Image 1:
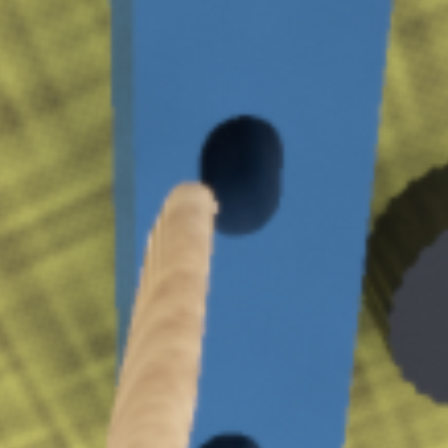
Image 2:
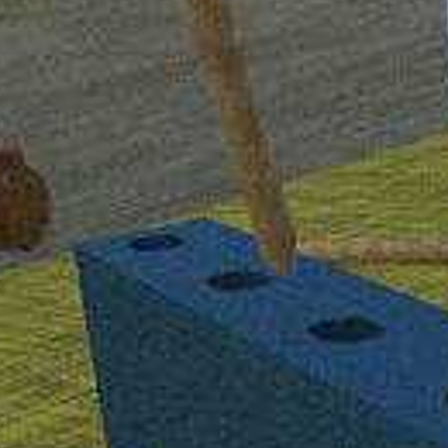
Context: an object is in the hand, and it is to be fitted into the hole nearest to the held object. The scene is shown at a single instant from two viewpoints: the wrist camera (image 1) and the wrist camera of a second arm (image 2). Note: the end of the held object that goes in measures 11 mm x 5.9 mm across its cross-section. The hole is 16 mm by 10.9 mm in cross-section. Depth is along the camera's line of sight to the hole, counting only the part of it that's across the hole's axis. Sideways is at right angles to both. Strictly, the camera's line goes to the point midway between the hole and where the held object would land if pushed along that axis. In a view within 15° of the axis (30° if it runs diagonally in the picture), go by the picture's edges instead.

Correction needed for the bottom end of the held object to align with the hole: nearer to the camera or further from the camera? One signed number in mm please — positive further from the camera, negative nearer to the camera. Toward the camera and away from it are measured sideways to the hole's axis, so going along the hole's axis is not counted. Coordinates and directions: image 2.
3.0
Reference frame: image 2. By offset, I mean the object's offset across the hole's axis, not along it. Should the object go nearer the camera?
No
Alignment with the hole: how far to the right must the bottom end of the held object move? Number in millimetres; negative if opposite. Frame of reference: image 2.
8.4
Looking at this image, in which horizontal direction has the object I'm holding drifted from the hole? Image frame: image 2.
To the left.
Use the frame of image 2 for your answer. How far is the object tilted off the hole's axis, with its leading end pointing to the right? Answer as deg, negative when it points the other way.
9
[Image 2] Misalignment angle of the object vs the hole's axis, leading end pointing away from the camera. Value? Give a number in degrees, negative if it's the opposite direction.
1
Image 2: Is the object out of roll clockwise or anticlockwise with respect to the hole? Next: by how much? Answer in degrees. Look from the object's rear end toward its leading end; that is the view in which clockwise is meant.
25 degrees clockwise
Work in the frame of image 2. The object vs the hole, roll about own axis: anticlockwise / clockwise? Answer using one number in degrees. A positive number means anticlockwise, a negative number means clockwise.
-25
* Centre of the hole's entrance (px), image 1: [240, 177]
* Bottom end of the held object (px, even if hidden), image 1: [183, 213]
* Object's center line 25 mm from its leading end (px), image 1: [170, 294]
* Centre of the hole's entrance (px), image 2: [345, 330]
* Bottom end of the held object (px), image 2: [285, 267]
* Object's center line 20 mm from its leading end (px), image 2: [249, 146]
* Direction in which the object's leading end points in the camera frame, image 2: [0.28, 0.90, 0.33]
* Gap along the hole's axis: 12.1 mm
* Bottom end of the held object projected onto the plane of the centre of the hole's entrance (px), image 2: [294, 341]
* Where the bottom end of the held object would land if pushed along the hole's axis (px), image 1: [173, 177]
